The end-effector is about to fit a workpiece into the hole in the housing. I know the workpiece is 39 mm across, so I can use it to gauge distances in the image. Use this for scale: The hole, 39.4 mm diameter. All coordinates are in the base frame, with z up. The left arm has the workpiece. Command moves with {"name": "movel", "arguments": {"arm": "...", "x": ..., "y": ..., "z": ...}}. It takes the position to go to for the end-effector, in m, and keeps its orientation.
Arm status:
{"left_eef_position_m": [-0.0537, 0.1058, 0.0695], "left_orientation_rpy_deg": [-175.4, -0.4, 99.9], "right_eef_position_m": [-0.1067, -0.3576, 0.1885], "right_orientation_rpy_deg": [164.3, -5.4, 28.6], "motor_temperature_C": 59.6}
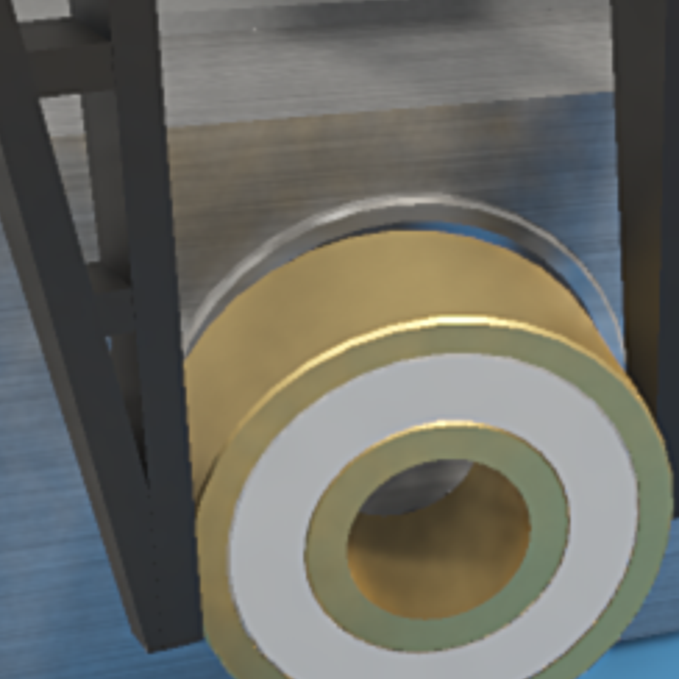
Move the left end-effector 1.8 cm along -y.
{"name": "movel", "arguments": {"arm": "left", "x": -0.0537, "y": 0.0878, "z": 0.0695}}
